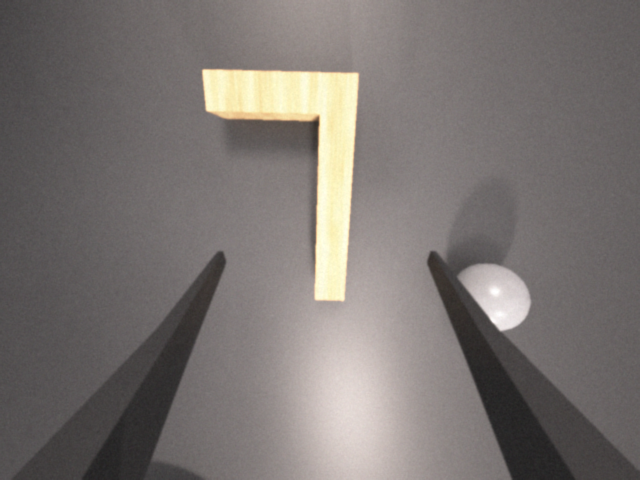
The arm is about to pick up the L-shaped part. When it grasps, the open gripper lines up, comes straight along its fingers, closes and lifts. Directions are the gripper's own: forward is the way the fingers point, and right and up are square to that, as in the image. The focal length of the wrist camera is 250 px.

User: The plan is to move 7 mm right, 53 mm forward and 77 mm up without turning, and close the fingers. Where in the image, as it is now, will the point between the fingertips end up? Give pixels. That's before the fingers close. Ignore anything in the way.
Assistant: (339, 62)

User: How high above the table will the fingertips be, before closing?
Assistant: 32 mm

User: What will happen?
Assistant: The fingers miss it, and close on air.

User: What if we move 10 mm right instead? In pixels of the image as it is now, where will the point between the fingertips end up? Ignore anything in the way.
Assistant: (345, 256)
